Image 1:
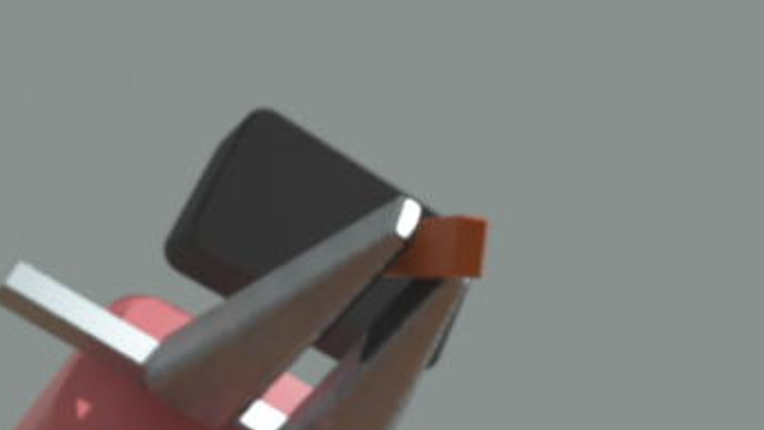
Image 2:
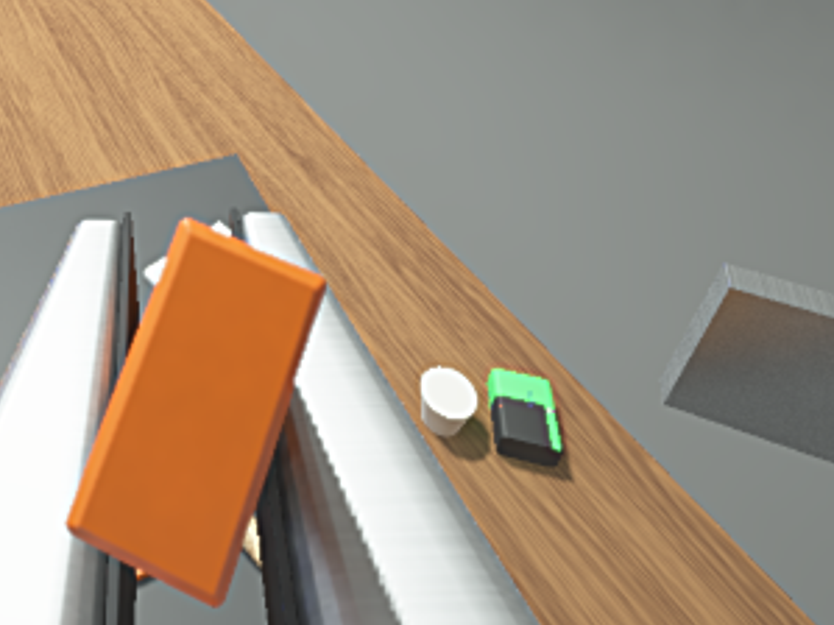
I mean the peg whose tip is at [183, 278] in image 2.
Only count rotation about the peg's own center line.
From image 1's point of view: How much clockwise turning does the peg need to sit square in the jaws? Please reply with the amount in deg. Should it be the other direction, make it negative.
+25
